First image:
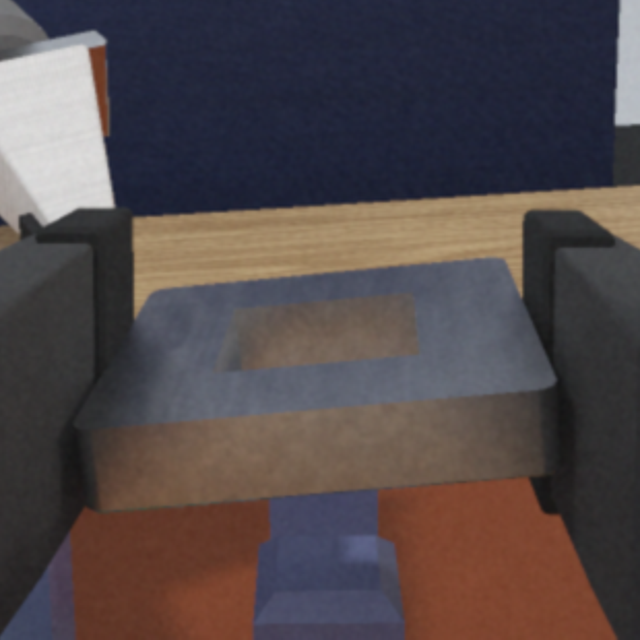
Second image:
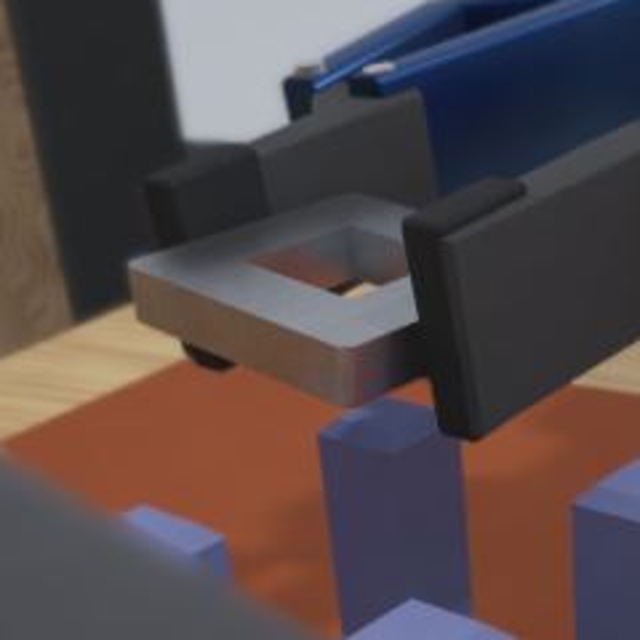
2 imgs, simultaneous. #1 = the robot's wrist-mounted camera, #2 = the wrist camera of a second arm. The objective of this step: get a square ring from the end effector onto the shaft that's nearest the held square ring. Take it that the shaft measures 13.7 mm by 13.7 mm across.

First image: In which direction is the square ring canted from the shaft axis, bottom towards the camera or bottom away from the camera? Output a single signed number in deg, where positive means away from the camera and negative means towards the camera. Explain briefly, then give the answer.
If it were straight, the square ring would be seen about 66° from end-on
It's seen about 68° from end-on
Its rear end leans 68 - 66 = 2° away from the camera, so its bottom points towards the camera
Answer: -2

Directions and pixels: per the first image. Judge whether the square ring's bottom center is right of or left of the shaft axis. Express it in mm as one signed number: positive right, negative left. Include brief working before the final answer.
Bottom at (328, 402), shaft at (327, 562)
Gap along the axis ≈ 14.4 mm
Pushed straight on, it lands at (329, 539)
Its miss has a component of 1.9 px right
Scale that way ≈ 10.33 px/mm
Offset = 1.9 / 10.33 = 0.2 mm
Answer: 0.2

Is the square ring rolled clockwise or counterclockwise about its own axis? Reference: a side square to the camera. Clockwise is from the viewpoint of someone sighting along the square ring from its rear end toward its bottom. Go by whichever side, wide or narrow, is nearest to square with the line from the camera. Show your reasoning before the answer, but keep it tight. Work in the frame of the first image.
Across its bottom, its midline runs from (127, 420) to (533, 384)
Square to the camera, that would run from (125, 426) to (530, 379)
So it's rolled about 4° clockwise
Answer: clockwise

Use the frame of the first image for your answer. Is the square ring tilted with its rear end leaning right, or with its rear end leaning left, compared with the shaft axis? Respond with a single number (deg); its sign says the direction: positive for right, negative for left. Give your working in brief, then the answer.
Bottom at (328, 402)
10 mm back along its center line: (316, 303)
If it were straight, that would be at (327, 303)
The difference has a component of 10.7 px left
At about 10.58 px/mm, that's 10.7 / 10.58 = 1.0 mm
Its rear end leans asin(1.0 / 10) = 6° that way, so its bottom points right
Answer: -6

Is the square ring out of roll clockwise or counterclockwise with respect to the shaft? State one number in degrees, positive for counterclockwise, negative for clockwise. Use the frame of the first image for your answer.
-3

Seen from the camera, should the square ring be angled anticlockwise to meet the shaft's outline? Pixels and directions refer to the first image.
Yes

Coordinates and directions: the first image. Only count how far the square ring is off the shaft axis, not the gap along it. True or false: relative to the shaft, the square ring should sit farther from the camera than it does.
False

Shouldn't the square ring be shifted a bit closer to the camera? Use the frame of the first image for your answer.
Yes
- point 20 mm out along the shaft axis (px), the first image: (326, 364)
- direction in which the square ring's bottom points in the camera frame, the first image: [0.11, 0.98, 0.17]
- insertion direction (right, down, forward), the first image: [0.01, 0.98, 0.20]
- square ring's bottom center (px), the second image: (353, 316)
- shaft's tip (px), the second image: (386, 413)
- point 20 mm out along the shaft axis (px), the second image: (371, 264)
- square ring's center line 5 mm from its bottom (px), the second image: (350, 277)
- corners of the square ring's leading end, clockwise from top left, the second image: (130, 320), (355, 242), (569, 311), (350, 412)
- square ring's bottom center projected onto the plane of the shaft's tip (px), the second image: (364, 422)
